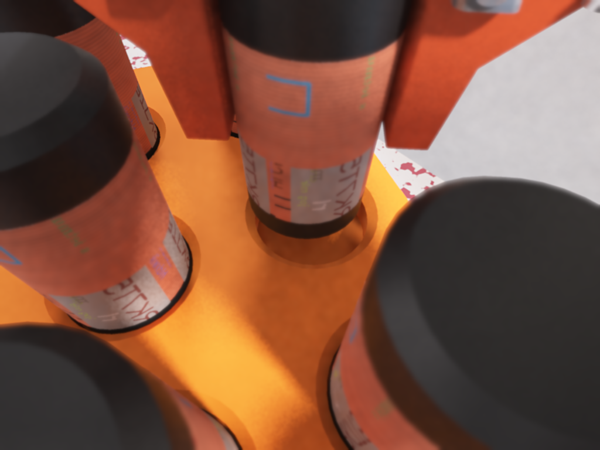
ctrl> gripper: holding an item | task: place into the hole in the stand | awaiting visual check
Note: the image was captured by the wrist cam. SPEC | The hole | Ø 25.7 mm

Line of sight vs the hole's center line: 37°
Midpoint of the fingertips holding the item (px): (308,113)
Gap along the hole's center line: 2.0 mm
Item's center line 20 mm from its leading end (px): (308,125)
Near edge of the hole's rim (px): (308,260)
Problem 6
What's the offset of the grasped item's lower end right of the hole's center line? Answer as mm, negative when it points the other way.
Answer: -1.7
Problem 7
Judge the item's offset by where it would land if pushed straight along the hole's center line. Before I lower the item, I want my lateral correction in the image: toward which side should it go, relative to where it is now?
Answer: The right.
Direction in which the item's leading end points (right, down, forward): [-0.02, 0.56, 0.83]
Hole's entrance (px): (311,210)
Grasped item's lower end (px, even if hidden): (305,197)
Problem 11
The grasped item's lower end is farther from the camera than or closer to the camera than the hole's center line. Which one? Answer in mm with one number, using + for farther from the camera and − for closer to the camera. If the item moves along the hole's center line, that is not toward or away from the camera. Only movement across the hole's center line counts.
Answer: 1.9
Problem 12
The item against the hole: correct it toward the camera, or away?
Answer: toward the camera
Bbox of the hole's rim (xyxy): [254, 168, 368, 260]
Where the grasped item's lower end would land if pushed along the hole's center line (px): (304,203)
